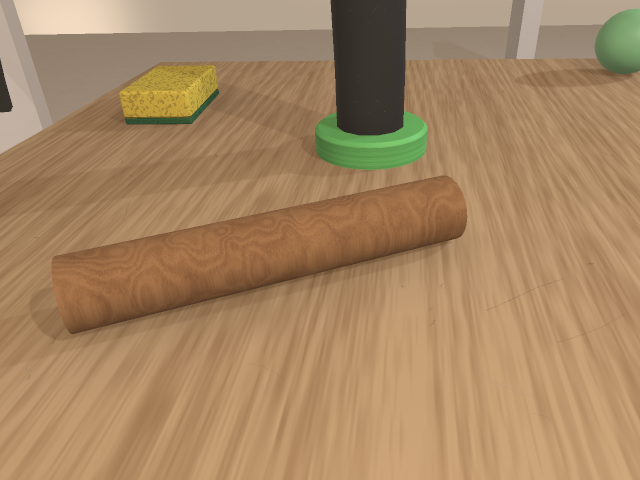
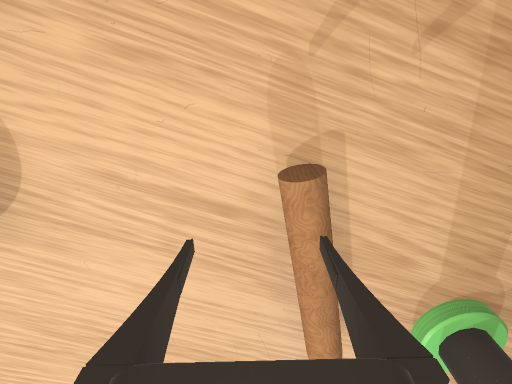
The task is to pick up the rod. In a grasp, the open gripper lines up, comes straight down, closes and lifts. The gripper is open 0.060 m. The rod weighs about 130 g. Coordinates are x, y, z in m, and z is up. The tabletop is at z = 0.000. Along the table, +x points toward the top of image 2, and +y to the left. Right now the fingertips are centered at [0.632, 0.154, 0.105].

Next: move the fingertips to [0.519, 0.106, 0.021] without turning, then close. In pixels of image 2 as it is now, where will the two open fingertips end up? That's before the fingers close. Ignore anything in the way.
[275, 294] and [340, 292]

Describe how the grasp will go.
It's held firmly, and lifts cleanly.
